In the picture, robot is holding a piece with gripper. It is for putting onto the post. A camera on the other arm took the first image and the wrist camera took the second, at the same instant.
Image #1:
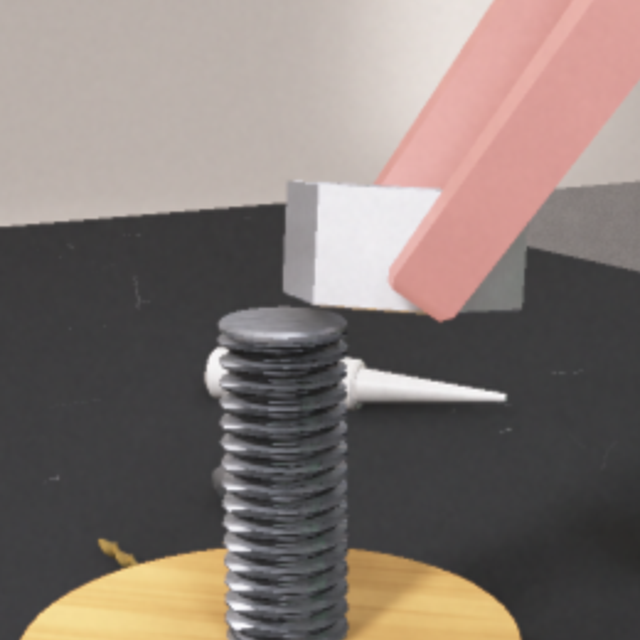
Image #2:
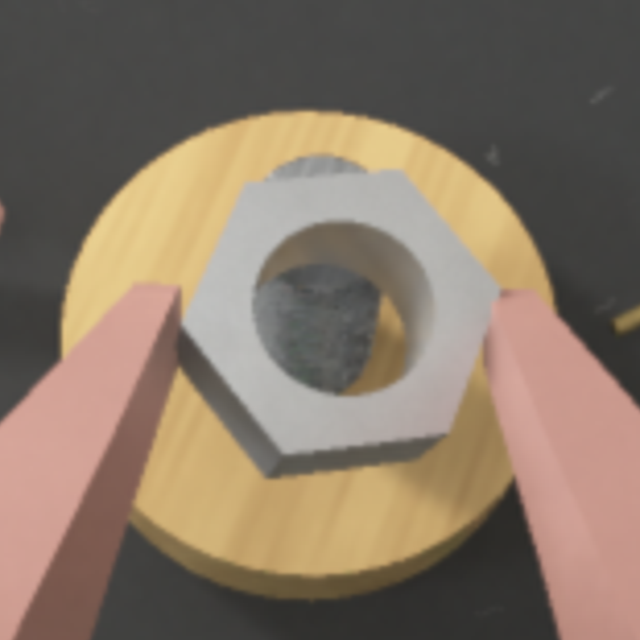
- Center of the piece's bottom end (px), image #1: (400, 301)
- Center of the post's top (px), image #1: (282, 319)
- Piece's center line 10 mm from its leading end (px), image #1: (404, 235)
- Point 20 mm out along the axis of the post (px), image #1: (280, 185)
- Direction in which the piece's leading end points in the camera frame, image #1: [-0.06, 0.98, 0.17]
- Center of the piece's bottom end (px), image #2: (322, 344)
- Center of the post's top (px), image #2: (321, 219)
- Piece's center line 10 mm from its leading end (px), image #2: (335, 323)
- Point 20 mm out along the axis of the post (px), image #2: (328, 153)
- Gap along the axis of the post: 2 mm
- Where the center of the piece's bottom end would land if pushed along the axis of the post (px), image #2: (321, 350)
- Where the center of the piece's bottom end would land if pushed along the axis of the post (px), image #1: (400, 316)
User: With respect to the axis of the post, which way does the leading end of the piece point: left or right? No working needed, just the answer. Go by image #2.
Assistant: Left
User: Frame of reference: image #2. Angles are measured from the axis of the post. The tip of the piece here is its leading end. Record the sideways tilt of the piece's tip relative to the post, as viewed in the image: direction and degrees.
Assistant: Left, 7°
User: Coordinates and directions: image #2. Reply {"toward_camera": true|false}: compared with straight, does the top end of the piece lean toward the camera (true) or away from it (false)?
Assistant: {"toward_camera": true}
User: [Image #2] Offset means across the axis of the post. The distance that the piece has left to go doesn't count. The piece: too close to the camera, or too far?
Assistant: Too close
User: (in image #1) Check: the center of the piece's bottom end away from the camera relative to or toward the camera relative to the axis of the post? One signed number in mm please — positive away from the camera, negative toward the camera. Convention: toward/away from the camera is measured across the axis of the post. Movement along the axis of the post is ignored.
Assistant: 2
